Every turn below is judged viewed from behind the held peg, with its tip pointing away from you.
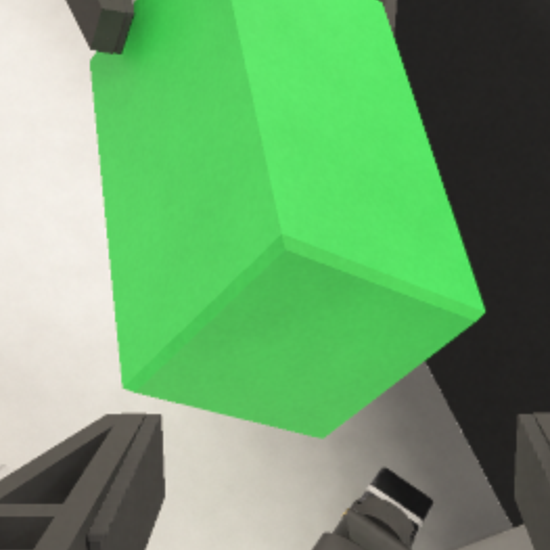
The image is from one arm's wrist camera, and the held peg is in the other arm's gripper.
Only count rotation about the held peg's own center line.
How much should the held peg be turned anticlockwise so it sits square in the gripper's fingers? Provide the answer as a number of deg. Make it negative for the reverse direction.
-17

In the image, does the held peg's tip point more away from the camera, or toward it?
Toward
